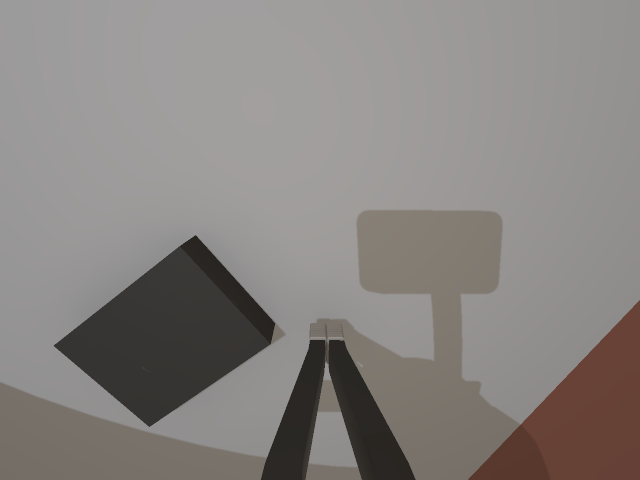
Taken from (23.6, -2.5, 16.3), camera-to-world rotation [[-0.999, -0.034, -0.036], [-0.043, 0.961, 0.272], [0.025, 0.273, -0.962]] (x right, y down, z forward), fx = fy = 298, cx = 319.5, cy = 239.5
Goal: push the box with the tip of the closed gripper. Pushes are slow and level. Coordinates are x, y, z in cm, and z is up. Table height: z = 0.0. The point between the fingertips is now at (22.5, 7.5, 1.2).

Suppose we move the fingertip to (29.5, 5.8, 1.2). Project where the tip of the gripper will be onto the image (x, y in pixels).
(201, 305)

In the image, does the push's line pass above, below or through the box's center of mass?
Above it

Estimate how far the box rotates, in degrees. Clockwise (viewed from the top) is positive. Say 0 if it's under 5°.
-16

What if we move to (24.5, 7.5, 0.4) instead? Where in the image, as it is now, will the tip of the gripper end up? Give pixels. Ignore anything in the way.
(292, 327)
